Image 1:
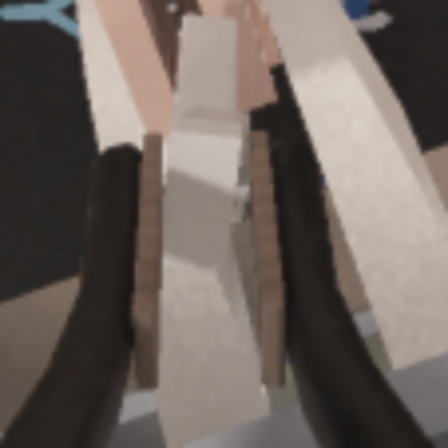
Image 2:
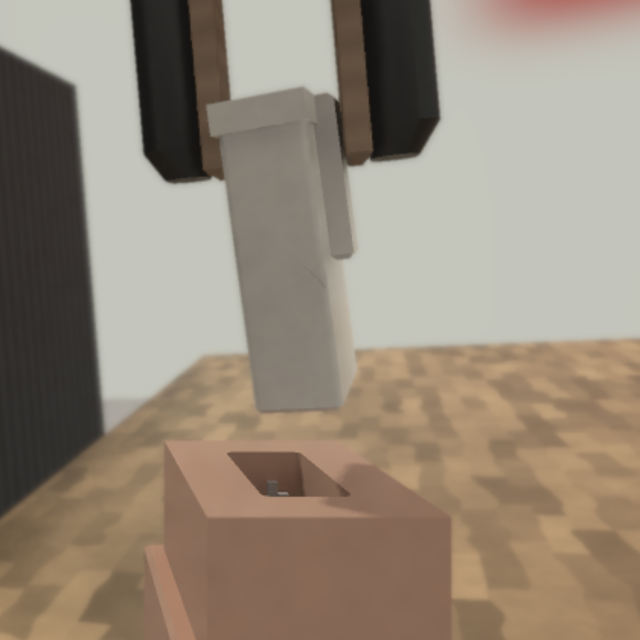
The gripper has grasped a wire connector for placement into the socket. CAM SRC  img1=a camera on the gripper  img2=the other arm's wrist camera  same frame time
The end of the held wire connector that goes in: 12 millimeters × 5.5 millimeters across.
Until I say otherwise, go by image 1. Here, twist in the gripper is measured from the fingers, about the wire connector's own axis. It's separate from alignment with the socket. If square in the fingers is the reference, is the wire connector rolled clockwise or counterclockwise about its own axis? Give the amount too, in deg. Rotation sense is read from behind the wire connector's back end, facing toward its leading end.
clockwise, 6 degrees
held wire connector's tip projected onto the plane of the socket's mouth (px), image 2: (310, 474)
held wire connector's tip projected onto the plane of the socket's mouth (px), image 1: (200, 39)
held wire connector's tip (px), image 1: (205, 67)
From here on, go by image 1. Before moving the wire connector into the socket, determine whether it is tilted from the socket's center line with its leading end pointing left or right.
right
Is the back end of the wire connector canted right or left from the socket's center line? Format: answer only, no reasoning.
left
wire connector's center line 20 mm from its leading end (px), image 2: (272, 105)
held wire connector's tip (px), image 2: (310, 392)
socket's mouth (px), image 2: (282, 472)
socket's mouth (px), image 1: (182, 38)
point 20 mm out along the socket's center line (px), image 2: (283, 187)
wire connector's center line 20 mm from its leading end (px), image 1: (198, 202)
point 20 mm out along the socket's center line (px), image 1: (200, 148)
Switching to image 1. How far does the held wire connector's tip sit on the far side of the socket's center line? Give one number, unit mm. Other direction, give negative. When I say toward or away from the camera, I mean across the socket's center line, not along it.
0.5
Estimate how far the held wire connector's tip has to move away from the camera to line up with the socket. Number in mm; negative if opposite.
-0.5
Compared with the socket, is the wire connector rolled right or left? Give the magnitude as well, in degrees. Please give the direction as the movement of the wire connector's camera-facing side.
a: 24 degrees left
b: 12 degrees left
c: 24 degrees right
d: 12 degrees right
c
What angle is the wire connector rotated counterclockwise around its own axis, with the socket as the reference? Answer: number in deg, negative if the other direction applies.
-24
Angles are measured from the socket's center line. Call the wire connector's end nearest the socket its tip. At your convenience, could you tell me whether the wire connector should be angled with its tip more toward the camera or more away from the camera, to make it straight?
Away
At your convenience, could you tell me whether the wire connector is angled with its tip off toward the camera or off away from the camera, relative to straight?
Toward
